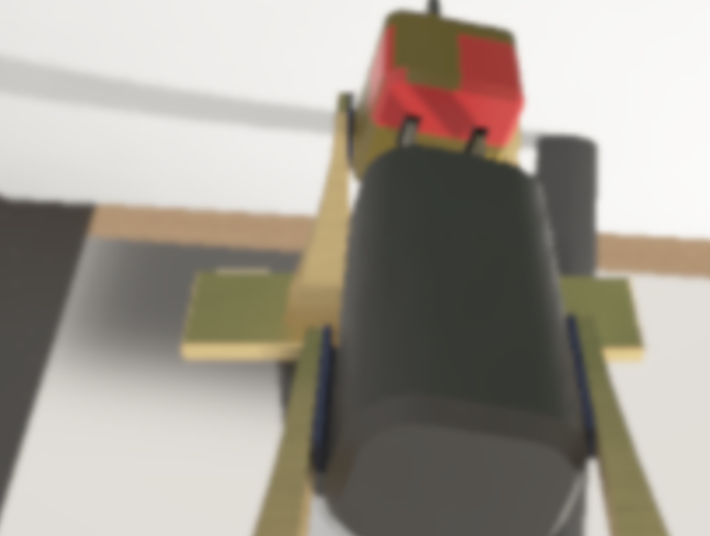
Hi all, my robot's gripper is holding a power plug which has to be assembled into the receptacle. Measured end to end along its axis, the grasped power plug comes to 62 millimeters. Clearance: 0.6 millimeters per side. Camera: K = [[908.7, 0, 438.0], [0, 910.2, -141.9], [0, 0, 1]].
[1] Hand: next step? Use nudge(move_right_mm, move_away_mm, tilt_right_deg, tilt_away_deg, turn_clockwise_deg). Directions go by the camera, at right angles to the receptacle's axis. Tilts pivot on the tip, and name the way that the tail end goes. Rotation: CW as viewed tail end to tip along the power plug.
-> nudge(0.0, -0.1, 0, 8, 0)

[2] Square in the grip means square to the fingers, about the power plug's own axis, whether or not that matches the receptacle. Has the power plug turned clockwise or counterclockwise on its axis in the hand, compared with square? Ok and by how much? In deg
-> clockwise, 17°
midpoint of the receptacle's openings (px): (442, 136)
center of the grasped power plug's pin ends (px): (442, 141)
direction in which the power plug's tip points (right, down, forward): [-0.02, -0.38, 0.92]
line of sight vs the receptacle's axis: 48°
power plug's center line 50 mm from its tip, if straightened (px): (454, 432)
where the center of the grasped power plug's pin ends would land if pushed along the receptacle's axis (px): (442, 136)
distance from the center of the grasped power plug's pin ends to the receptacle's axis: 0 mm
